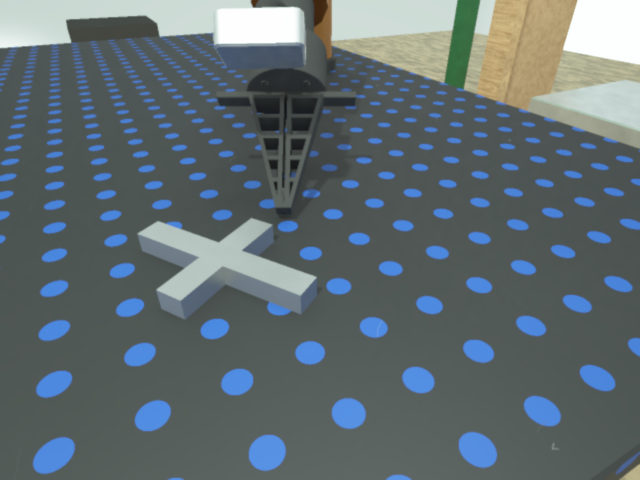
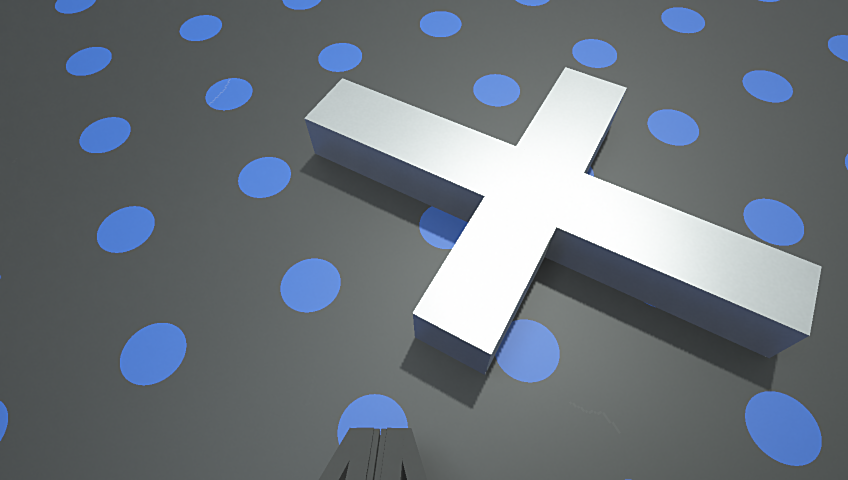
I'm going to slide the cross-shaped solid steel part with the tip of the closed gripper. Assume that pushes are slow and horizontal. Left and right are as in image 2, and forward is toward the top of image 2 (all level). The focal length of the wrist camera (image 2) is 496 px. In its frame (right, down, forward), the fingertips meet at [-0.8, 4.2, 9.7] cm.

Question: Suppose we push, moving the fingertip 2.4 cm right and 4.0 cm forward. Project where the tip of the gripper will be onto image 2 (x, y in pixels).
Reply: [489, 273]

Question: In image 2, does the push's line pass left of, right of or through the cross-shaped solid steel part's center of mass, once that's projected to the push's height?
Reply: Through it

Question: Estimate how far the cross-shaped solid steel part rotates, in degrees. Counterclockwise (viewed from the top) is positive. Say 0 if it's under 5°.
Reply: 0

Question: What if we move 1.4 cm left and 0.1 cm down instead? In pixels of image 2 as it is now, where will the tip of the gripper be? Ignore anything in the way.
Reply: [309, 457]

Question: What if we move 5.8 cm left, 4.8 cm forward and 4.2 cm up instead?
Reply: [45, 126]

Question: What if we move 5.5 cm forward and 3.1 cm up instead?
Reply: [380, 136]
